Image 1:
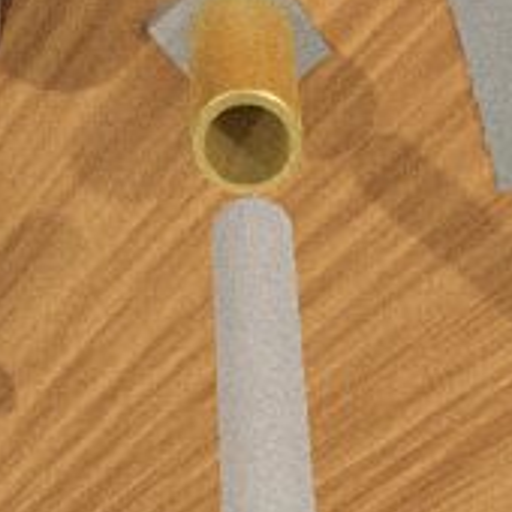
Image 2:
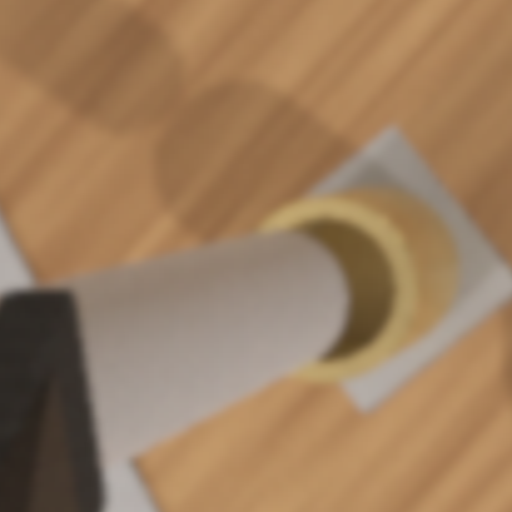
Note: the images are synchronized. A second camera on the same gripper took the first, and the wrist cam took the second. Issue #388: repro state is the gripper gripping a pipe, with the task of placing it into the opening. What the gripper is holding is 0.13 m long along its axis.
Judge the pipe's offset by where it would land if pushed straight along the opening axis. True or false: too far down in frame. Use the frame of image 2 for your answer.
False

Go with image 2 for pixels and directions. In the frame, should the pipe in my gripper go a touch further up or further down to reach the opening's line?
down

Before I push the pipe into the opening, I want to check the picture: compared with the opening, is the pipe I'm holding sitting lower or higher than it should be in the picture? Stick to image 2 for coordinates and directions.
higher
